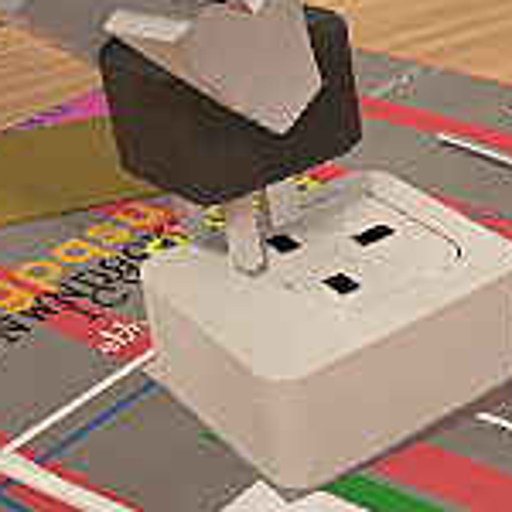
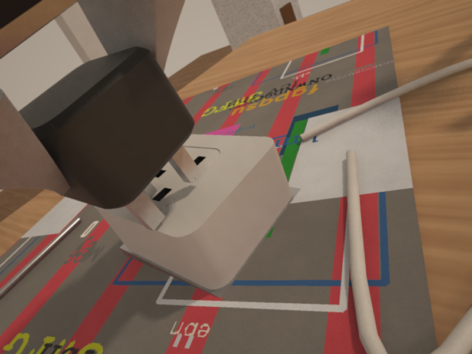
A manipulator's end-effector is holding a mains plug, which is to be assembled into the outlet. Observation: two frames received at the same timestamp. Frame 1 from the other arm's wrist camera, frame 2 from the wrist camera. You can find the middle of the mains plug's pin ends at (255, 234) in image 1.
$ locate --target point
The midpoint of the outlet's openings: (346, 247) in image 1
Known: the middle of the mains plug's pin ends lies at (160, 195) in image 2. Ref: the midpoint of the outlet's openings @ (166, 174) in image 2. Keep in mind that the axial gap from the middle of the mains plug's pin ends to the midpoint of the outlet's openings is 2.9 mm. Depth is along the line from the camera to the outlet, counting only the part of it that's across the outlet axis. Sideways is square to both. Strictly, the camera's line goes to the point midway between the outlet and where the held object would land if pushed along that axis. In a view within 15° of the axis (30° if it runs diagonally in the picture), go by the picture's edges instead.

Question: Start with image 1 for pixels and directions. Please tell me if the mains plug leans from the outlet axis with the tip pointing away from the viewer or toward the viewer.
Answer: toward

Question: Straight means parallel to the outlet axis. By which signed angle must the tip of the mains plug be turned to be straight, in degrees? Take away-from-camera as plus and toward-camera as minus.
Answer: +7°

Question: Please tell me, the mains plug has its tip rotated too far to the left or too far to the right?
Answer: Too far to the right.

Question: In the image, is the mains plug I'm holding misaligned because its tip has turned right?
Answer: Yes

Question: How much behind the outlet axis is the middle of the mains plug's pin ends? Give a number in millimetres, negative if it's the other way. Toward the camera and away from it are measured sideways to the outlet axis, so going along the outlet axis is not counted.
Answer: 4
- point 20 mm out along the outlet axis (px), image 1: (340, 167)
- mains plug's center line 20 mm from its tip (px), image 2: (127, 157)
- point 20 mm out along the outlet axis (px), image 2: (143, 136)
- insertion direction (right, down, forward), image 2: [0.35, 0.78, 0.52]
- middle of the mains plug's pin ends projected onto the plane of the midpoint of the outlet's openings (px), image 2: (163, 201)
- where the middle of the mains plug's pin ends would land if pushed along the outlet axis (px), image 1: (257, 245)
